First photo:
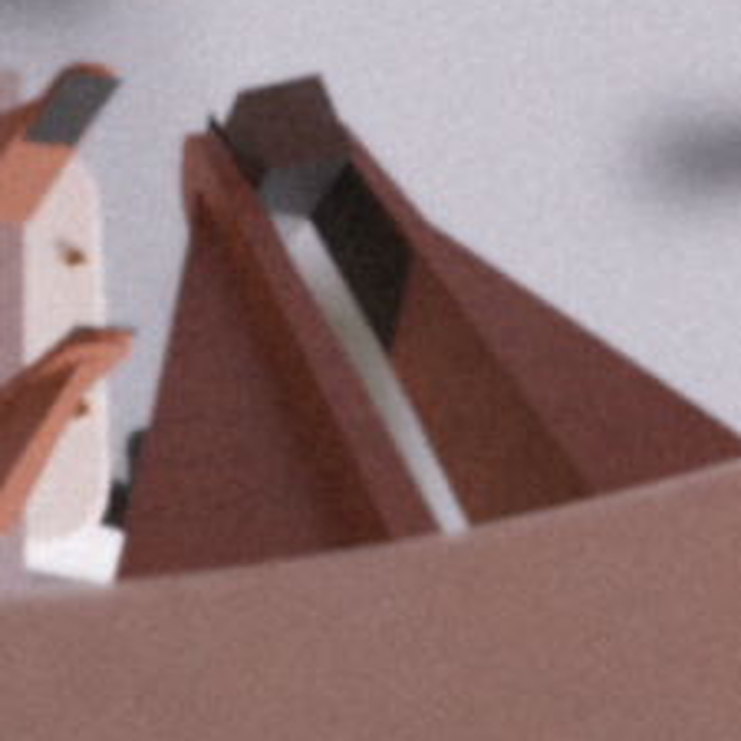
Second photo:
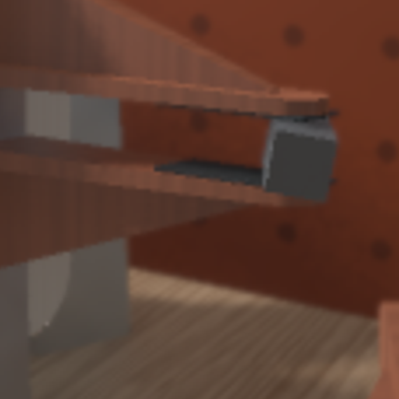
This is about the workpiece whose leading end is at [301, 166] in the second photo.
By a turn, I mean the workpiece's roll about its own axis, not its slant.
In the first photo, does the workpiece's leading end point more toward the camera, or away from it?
Away

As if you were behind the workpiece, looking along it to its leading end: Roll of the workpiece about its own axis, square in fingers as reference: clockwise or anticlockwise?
Anticlockwise

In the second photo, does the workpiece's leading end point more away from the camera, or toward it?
Toward
